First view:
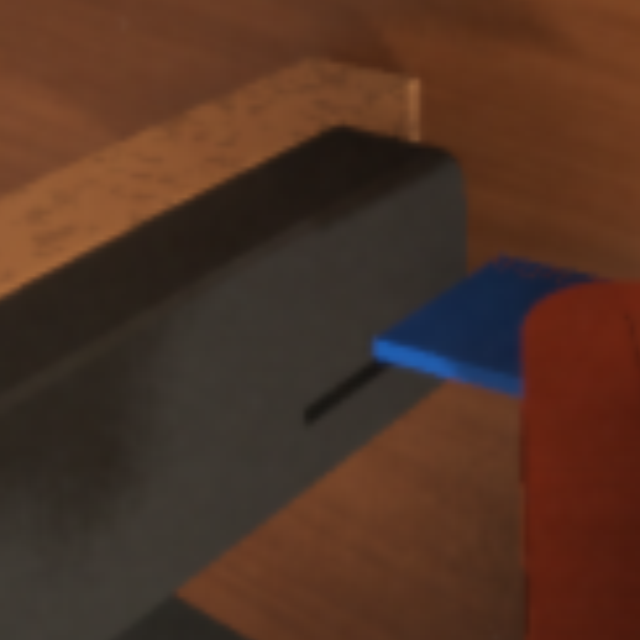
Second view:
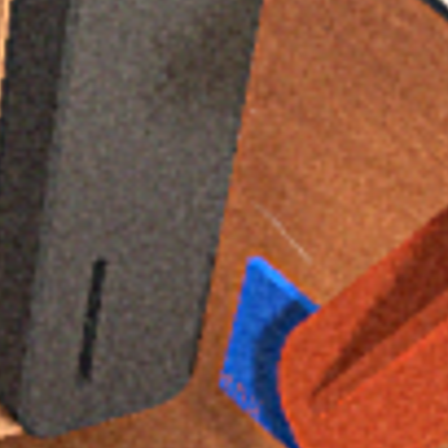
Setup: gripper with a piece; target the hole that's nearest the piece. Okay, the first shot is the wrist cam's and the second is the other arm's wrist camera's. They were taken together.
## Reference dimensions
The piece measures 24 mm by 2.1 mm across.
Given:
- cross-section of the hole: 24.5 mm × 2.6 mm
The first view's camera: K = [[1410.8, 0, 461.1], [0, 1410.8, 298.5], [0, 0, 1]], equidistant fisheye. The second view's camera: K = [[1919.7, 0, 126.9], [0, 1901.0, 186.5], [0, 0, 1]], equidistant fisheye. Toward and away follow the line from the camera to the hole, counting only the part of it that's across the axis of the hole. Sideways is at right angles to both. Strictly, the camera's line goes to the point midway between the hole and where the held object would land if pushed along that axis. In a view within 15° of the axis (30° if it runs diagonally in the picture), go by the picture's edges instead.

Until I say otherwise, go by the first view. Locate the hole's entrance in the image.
(369, 372)

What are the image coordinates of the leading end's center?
(440, 302)

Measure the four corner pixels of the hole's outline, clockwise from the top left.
(304, 409), (426, 322), (427, 339), (306, 427)

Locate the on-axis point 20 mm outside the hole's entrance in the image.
(508, 421)

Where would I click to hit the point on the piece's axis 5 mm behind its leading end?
(479, 312)

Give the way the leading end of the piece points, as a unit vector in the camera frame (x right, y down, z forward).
[-0.83, -0.20, 0.51]

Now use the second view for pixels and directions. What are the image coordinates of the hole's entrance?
(91, 323)

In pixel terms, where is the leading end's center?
(237, 322)

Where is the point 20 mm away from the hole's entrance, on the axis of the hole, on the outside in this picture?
(161, 396)

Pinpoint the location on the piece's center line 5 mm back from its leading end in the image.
(258, 339)

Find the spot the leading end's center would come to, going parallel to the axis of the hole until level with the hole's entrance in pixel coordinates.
(183, 271)

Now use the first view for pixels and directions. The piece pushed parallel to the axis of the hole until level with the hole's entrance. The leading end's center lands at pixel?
(331, 269)

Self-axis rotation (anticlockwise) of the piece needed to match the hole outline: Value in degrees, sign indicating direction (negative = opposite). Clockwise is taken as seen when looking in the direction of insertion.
2

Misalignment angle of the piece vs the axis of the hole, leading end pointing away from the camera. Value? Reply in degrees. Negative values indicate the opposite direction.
1

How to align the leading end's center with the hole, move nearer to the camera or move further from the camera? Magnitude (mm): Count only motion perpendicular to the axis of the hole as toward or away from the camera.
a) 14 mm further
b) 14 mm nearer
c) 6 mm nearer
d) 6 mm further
a

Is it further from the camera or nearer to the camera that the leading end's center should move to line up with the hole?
further

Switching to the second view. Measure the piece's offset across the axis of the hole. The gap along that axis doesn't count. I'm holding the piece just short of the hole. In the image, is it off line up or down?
up
